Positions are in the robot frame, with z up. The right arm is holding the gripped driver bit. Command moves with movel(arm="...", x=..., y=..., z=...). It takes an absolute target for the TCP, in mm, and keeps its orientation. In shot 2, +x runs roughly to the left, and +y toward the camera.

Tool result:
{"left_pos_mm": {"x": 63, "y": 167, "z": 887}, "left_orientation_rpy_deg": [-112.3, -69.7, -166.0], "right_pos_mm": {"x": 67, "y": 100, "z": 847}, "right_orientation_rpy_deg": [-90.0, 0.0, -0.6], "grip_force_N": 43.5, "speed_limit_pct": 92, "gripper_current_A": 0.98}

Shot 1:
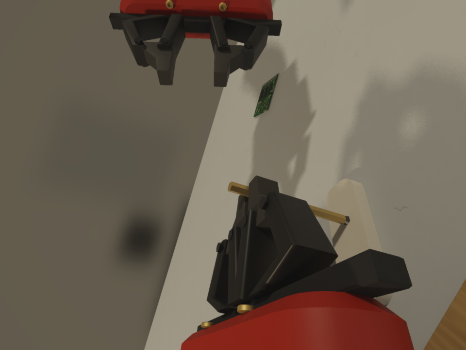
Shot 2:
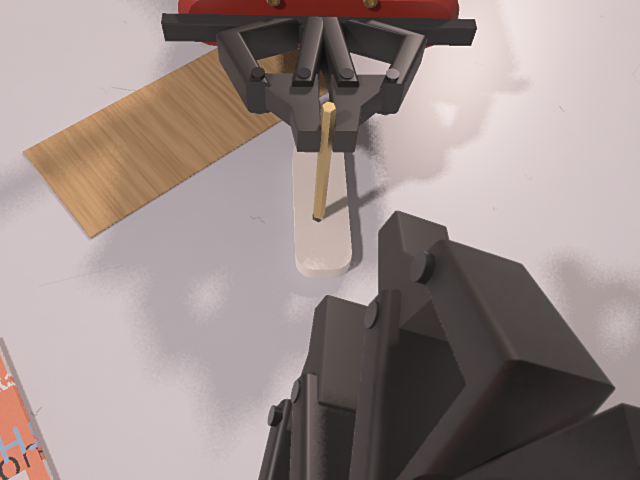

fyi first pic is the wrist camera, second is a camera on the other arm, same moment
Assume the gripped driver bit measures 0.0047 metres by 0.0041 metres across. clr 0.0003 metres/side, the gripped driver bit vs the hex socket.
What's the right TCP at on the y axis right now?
100 mm

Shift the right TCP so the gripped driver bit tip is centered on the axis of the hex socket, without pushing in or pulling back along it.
movel(arm="right", x=67, y=100, z=847)

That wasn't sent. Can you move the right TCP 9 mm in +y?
movel(arm="right", x=67, y=109, z=847)
